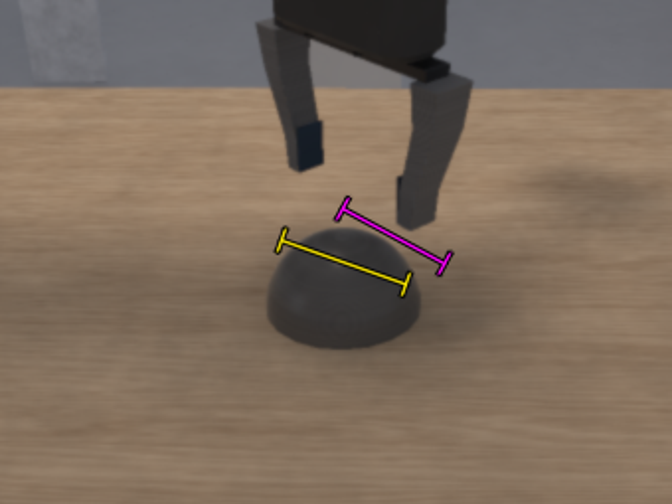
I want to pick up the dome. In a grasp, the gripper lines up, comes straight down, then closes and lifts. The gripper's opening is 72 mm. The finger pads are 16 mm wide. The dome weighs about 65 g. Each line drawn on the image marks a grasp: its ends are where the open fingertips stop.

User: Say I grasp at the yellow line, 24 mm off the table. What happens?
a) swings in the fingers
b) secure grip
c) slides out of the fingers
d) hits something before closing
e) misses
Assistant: c
